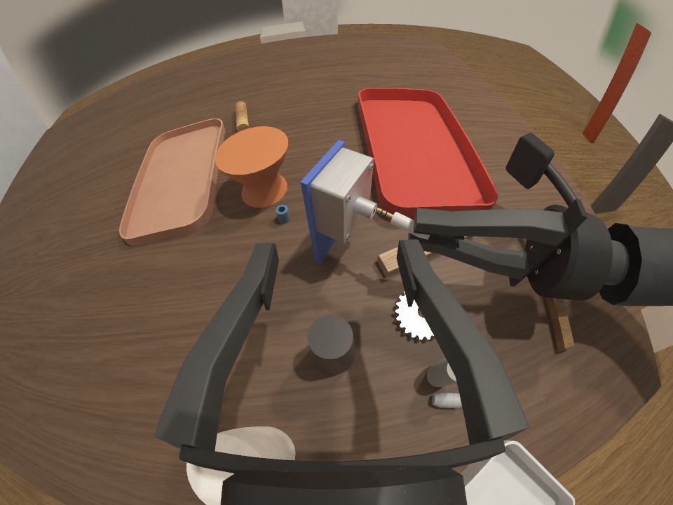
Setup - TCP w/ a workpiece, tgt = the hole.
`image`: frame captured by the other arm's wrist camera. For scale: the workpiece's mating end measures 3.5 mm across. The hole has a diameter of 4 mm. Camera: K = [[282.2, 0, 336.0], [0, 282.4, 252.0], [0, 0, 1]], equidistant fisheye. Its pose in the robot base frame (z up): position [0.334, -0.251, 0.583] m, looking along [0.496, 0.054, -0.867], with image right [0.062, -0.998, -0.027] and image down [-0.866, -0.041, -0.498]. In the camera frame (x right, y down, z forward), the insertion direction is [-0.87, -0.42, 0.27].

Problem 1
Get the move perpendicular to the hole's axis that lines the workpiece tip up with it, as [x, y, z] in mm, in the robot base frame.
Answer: [-1.9, 0.9, -0.9]
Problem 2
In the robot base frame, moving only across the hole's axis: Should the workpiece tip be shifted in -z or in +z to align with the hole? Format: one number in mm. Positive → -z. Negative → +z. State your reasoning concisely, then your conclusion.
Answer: Move down in the image ≈ 2.2 mm, along [-0.71, 0.35, -0.61]
Move away from the camera ≈ -0.6 mm, along [0.54, -0.27, -0.80]
z: 2.2 × -0.61 + -0.6 × -0.8 = -0.9 mm
Final answer: 0.9
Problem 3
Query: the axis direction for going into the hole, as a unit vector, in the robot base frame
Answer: [0.44, 0.90, 0.00]
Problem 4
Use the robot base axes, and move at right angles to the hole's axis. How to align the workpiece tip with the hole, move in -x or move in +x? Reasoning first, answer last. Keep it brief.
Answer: Move down in the image ≈ 2.2 mm, along [-0.71, 0.35, -0.61]
Move away from the camera ≈ -0.6 mm, along [0.54, -0.27, -0.80]
x: 2.2 × -0.71 + -0.6 × 0.54 = -1.9 mm
Final answer: -x
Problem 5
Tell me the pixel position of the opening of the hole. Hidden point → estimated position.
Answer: [373, 211]
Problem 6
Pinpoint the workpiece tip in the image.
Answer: [376, 209]
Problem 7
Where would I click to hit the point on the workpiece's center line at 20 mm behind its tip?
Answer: [400, 221]
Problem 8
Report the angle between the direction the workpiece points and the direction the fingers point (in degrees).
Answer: 24°
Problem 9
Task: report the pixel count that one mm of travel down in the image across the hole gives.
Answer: 1.4
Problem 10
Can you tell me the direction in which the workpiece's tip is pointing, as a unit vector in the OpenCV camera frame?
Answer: [-0.84, -0.46, 0.29]
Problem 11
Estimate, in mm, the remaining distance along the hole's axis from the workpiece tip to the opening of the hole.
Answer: 1.1 mm
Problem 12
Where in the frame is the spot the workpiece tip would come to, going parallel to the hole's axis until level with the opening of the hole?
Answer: [375, 208]
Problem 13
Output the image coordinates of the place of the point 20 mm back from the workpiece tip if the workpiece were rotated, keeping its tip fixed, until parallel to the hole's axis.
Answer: [401, 220]
